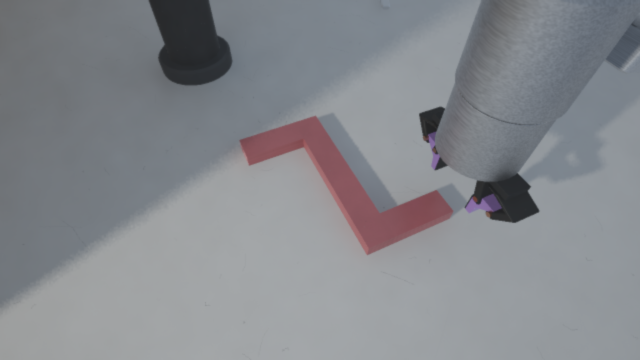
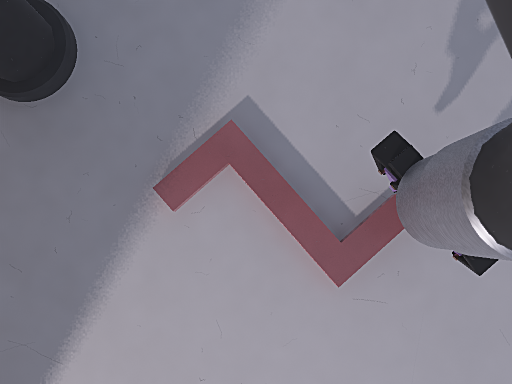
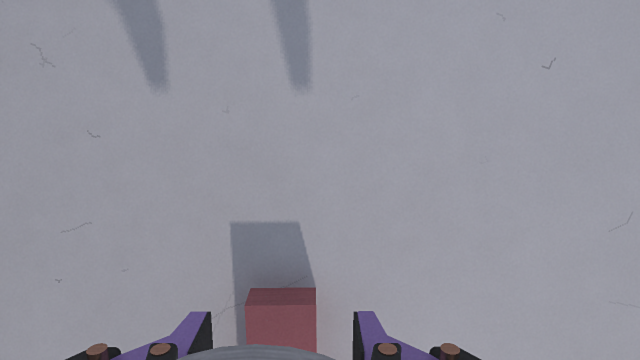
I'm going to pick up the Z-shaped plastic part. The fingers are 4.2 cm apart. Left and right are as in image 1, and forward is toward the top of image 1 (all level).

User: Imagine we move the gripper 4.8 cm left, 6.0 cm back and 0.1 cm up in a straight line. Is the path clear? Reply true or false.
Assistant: true
